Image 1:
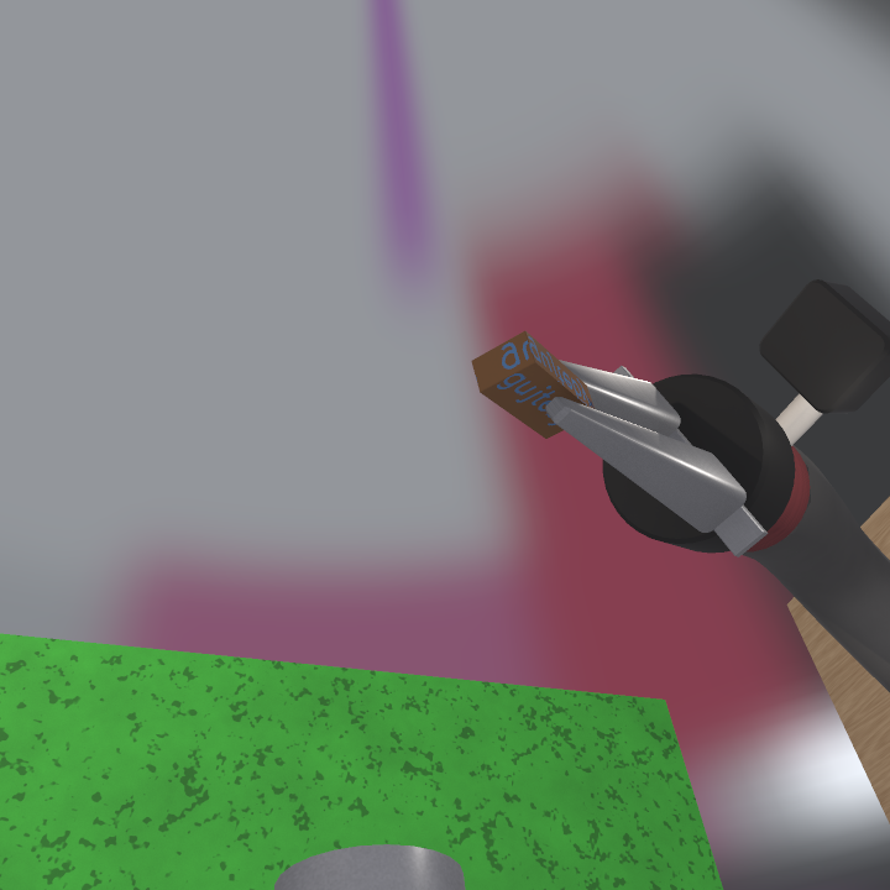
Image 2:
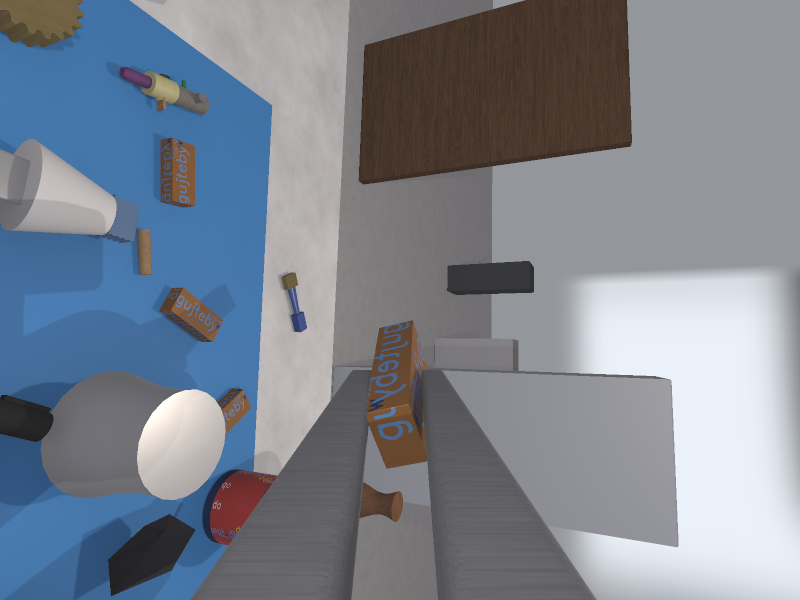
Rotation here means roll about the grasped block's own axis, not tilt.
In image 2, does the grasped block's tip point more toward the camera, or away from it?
Away
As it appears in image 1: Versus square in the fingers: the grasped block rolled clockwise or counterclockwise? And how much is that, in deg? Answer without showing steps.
16° clockwise
